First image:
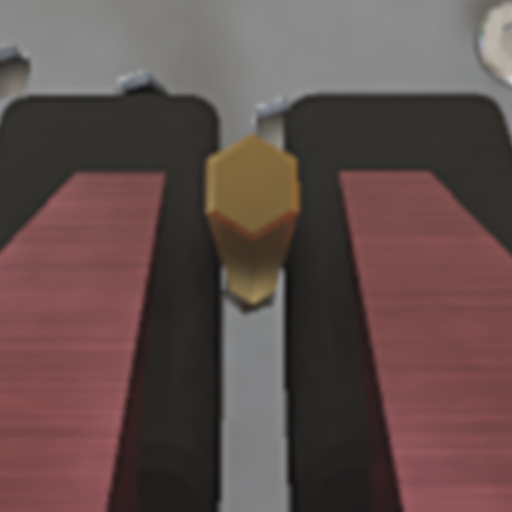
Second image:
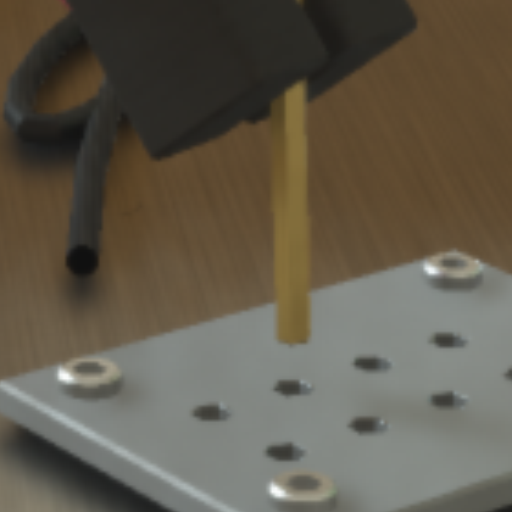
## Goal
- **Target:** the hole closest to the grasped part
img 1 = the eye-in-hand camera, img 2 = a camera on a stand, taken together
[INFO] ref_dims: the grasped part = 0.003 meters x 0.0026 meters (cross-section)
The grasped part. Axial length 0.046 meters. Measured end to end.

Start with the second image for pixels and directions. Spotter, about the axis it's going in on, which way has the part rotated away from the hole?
Counterclockwise
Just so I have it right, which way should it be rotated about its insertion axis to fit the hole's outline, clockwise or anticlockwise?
Clockwise
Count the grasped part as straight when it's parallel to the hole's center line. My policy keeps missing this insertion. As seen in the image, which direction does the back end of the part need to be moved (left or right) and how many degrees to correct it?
Right, 3 degrees
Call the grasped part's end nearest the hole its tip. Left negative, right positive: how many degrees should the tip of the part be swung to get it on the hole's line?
-3°
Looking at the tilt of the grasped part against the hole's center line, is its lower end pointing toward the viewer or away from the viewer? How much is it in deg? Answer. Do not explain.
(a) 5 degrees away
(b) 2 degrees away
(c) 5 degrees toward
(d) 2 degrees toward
d
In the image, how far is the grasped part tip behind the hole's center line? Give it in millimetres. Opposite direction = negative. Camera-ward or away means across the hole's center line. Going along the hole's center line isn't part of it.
0
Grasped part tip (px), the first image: (252,274)
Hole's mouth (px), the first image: (250,283)
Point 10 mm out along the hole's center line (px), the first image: (249,259)
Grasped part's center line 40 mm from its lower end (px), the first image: (252,204)
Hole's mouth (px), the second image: (293,387)
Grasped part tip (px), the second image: (293,339)
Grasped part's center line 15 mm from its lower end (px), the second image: (289,161)
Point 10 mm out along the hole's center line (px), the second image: (297,272)
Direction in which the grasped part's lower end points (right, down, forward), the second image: [0.03, 0.98, 0.18]
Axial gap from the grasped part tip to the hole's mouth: 4 mm
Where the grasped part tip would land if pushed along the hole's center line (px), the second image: (292,388)
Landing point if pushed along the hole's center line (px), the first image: (252,284)
